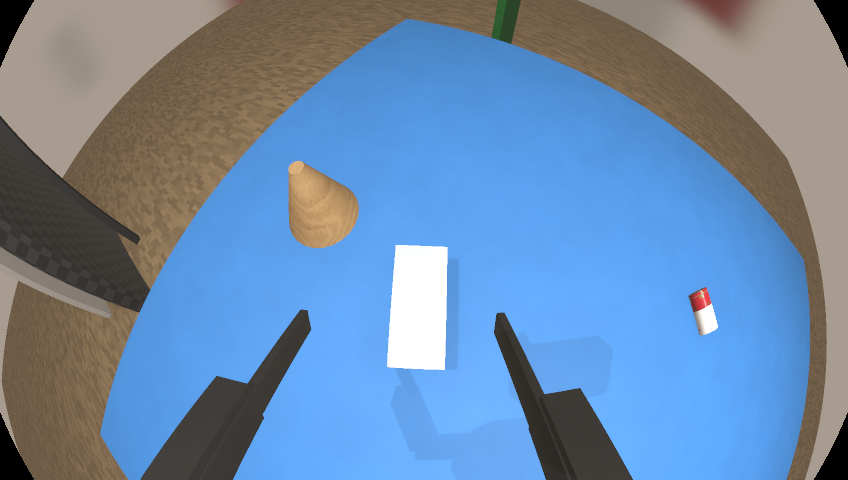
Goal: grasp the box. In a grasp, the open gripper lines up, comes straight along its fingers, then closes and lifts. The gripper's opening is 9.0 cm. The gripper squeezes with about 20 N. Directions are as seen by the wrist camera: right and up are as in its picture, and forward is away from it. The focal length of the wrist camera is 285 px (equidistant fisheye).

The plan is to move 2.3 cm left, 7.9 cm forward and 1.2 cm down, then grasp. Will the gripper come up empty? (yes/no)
yes

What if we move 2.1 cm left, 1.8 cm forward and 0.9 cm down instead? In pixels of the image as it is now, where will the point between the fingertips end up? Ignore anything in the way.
(364, 328)

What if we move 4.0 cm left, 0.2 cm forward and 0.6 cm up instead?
(320, 307)
